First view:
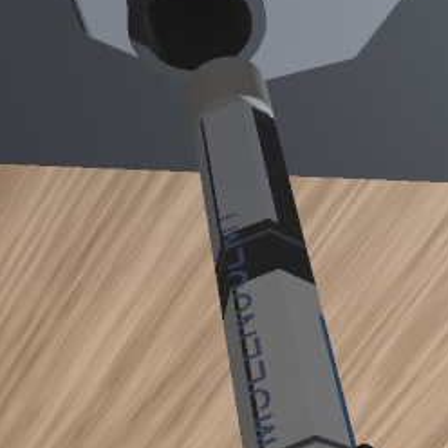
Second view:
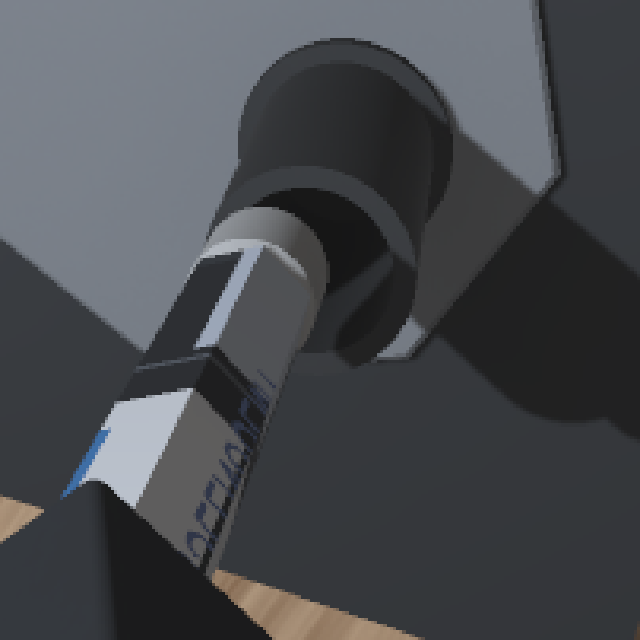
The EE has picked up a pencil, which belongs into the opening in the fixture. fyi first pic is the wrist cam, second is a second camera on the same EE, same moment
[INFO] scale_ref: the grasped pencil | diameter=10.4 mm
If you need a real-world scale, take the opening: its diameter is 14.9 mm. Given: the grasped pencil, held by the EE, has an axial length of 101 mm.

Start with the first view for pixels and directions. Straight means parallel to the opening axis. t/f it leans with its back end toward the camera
false
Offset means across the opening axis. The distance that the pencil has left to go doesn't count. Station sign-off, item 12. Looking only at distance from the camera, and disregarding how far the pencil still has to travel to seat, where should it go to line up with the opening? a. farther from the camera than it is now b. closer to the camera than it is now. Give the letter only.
b
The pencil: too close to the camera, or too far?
Too far
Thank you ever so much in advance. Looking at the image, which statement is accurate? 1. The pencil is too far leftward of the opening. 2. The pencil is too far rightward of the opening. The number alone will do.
2
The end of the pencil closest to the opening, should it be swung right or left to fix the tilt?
It should be swung right.
